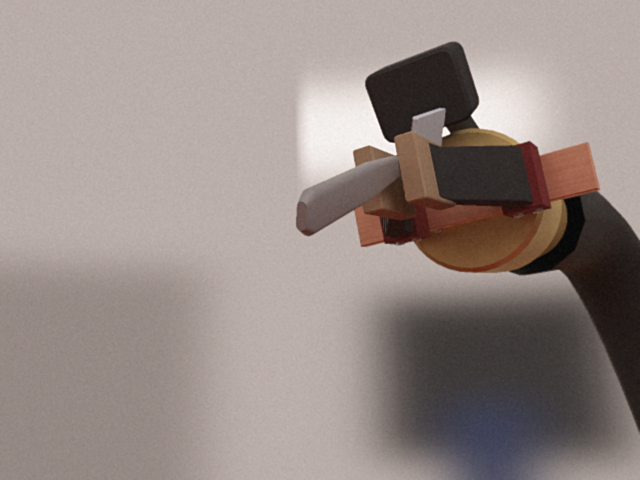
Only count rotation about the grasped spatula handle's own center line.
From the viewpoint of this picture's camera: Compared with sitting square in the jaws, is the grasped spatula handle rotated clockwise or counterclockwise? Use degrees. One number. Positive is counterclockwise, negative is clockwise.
-24
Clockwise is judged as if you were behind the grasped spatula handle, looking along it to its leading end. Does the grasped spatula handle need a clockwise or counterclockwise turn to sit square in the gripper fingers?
clockwise
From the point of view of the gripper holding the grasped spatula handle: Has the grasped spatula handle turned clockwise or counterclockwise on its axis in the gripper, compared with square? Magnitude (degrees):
24° counterclockwise
